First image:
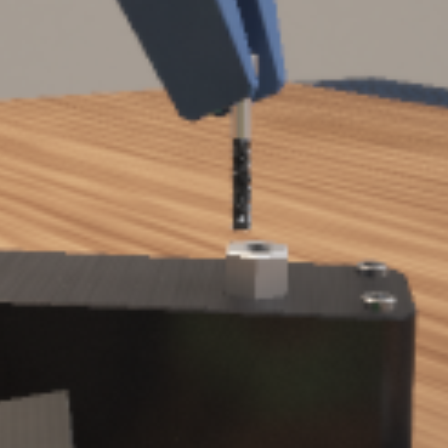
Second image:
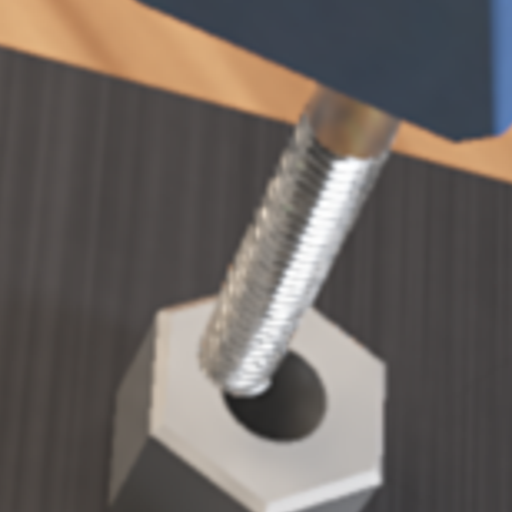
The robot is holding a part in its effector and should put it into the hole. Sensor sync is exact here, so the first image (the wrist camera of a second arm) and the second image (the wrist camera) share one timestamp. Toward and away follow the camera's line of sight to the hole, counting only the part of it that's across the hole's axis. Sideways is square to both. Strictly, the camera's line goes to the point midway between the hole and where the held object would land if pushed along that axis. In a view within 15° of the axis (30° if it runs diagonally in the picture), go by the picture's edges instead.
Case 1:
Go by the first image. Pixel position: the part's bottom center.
(241, 229)
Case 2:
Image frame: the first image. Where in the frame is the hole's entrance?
(257, 247)
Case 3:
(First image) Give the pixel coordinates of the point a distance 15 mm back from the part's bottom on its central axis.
(241, 128)
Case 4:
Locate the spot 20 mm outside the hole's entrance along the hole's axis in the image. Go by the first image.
(261, 113)
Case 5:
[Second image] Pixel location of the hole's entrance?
(273, 392)
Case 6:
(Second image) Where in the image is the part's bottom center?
(234, 361)
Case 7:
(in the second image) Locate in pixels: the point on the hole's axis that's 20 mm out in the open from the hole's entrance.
(477, 65)
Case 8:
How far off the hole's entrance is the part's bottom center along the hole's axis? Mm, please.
2.8 mm
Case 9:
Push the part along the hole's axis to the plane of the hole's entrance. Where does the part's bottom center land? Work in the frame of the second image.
(211, 400)
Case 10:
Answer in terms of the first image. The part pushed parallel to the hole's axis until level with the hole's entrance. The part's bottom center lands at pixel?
(241, 248)
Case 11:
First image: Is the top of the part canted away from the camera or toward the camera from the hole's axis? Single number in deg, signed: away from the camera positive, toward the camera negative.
2
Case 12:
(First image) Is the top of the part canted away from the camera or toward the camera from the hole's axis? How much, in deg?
away, 2°
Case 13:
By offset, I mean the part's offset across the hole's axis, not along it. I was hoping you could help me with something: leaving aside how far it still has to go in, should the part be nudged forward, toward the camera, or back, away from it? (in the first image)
back
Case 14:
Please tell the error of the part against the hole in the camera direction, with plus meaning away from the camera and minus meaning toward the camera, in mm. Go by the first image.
-0.9 mm
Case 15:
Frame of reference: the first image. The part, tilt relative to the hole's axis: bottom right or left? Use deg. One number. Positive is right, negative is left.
2
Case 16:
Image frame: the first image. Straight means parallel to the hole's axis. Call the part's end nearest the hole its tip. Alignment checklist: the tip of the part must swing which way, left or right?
left
